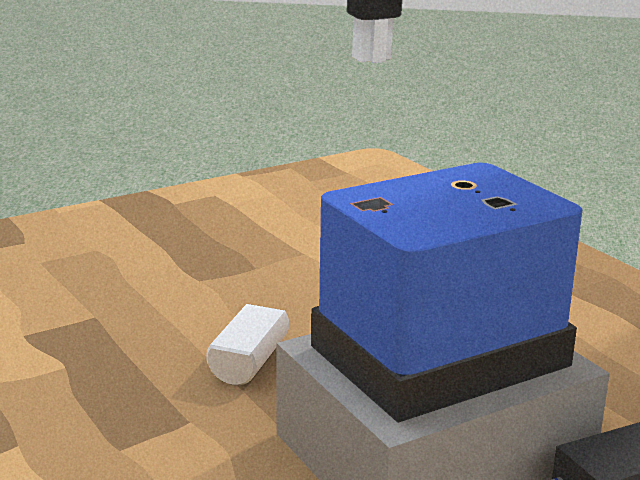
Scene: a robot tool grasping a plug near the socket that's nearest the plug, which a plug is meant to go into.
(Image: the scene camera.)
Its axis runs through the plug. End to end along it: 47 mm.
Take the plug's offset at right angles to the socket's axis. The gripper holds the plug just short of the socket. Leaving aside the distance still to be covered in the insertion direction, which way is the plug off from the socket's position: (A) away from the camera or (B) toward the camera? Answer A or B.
B

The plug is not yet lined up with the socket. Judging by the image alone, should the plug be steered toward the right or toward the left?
Toward the right

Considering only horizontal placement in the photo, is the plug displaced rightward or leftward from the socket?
It's displaced leftward.
